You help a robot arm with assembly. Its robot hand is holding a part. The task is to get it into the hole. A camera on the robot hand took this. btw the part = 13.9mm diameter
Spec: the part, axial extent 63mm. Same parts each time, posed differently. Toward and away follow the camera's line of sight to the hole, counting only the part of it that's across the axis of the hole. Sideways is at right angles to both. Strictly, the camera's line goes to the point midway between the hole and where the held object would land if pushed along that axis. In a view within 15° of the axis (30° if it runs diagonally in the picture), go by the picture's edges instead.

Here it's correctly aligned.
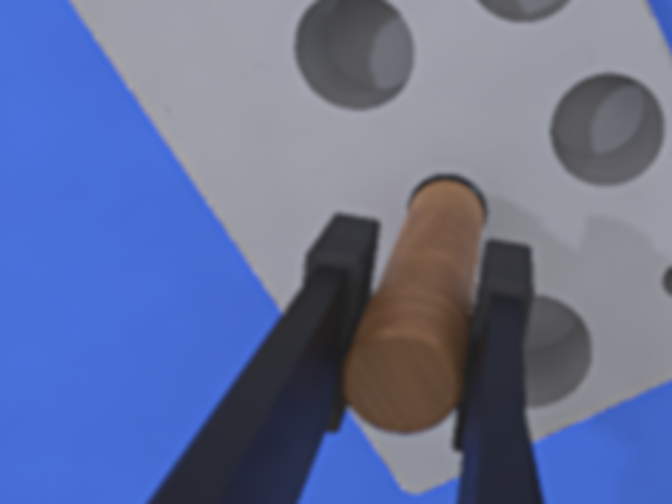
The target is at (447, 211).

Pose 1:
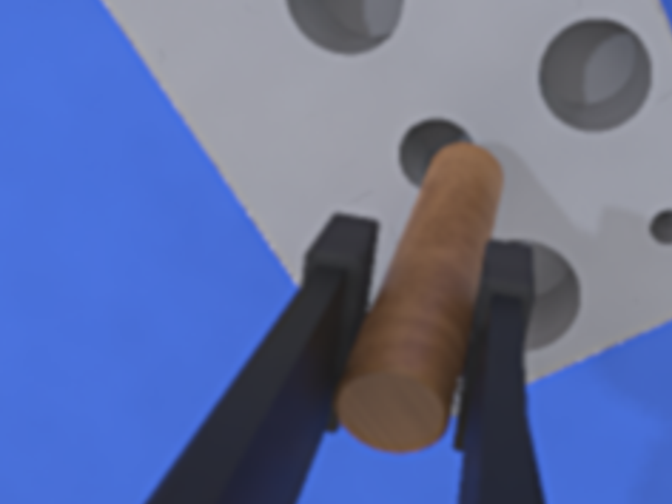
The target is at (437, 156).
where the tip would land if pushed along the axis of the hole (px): (470, 162)
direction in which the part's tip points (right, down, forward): [0.07, -0.49, 0.87]

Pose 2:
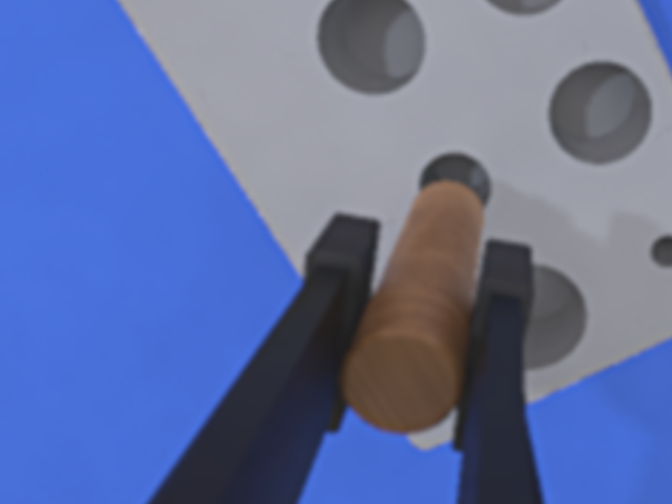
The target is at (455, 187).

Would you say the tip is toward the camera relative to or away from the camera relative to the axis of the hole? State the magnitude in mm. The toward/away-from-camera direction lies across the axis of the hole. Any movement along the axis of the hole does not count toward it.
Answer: away, 0.2 mm
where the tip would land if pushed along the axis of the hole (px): (454, 188)
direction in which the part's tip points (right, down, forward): [-0.02, -0.32, 0.95]

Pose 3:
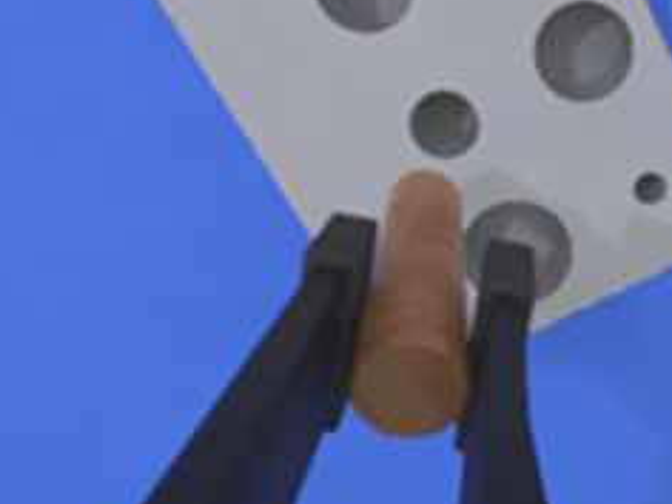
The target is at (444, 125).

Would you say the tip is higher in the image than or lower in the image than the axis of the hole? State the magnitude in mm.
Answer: lower, 9.1 mm
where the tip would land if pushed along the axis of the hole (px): (439, 165)
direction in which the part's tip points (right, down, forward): [-0.10, -0.37, 0.92]

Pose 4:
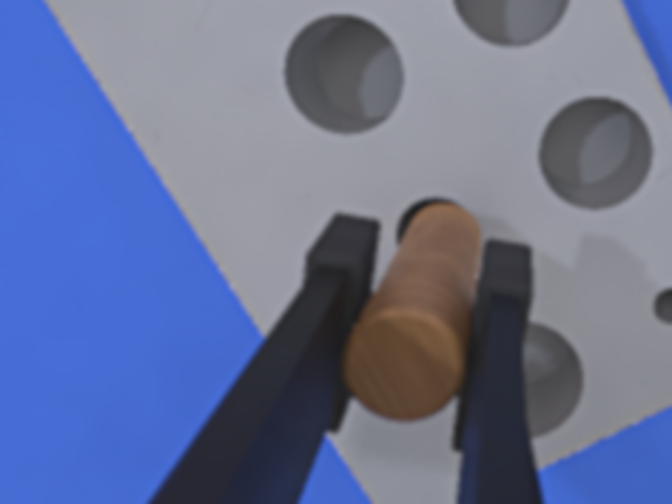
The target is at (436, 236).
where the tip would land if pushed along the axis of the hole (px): (445, 237)
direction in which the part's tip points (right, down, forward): [-0.03, -0.22, 0.97]

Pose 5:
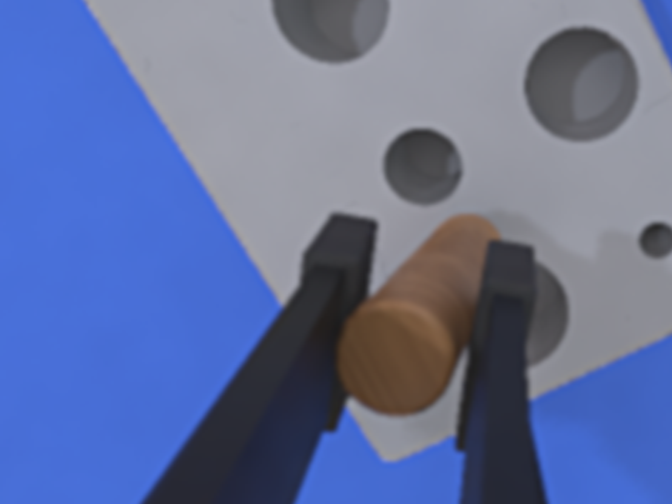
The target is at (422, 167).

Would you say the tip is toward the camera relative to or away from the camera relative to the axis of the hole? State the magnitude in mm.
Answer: away, 9.8 mm
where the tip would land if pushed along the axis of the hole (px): (469, 240)
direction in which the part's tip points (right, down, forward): [0.05, -0.18, 0.98]

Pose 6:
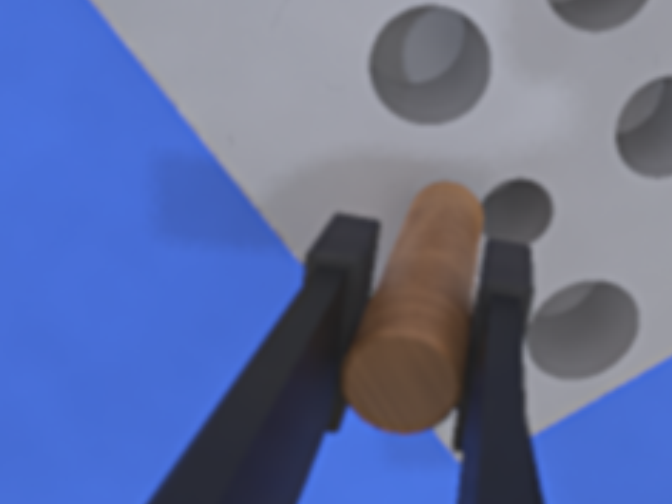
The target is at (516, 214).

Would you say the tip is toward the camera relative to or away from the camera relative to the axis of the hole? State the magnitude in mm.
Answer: toward, 7.3 mm
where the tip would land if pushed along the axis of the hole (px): (444, 211)
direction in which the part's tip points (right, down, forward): [-0.02, -0.32, 0.95]

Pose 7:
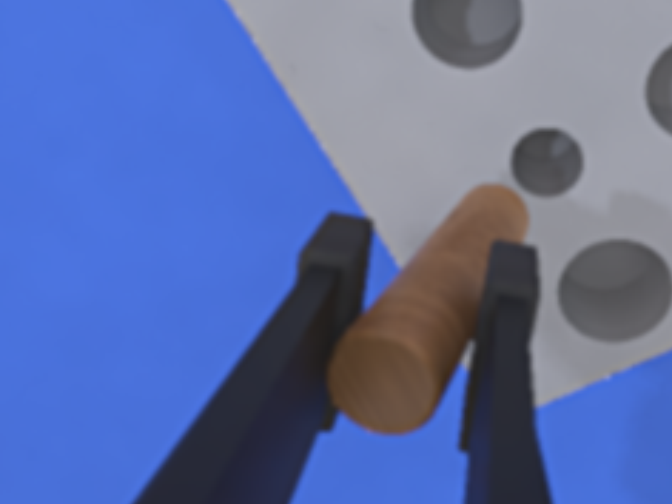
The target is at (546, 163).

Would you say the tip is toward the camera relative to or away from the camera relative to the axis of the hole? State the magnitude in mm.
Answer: away, 4.8 mm
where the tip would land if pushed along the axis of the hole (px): (497, 184)
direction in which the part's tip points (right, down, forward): [0.16, -0.32, 0.94]
